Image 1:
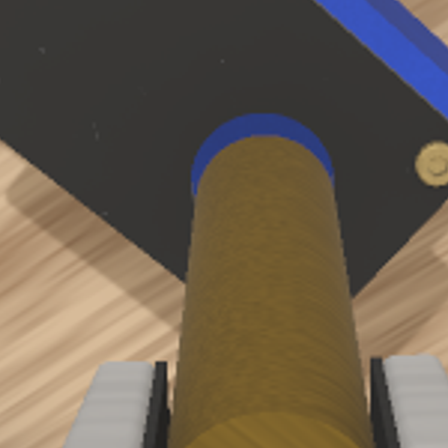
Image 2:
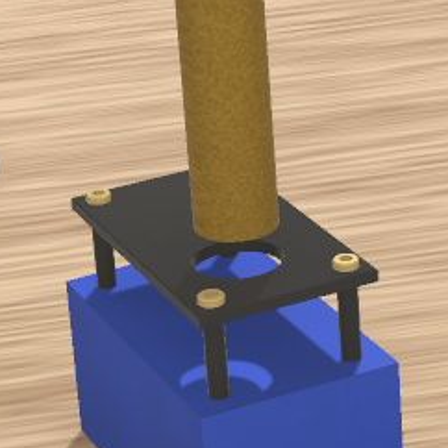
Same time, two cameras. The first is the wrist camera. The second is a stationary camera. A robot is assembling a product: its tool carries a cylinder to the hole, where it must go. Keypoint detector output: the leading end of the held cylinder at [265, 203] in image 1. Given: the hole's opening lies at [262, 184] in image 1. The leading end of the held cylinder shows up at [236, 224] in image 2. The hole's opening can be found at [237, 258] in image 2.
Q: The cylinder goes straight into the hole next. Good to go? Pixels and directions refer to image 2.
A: Yes. It's lined up and straight, so push it straight in.
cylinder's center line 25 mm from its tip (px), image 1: [266, 266]
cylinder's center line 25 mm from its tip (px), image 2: [228, 124]
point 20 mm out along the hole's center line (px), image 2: [231, 180]
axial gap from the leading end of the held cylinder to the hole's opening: 8.9 mm
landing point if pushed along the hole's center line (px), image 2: [239, 258]
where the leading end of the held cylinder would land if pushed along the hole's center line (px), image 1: [264, 184]
